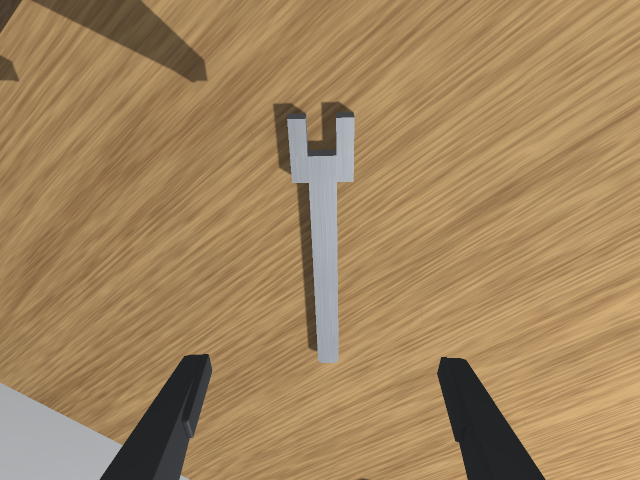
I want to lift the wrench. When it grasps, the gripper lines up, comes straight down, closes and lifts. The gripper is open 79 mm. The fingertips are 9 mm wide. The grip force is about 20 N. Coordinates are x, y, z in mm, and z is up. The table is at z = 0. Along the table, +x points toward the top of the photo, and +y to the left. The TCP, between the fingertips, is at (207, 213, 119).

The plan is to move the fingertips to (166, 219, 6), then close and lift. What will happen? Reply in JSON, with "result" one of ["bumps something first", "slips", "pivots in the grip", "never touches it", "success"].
{"result": "success"}

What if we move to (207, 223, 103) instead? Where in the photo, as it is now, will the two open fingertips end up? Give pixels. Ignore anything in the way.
(195, 326) and (401, 328)

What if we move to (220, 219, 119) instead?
(186, 335) and (426, 338)

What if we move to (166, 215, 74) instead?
(242, 343) and (401, 345)

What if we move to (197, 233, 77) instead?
(193, 300) and (369, 302)
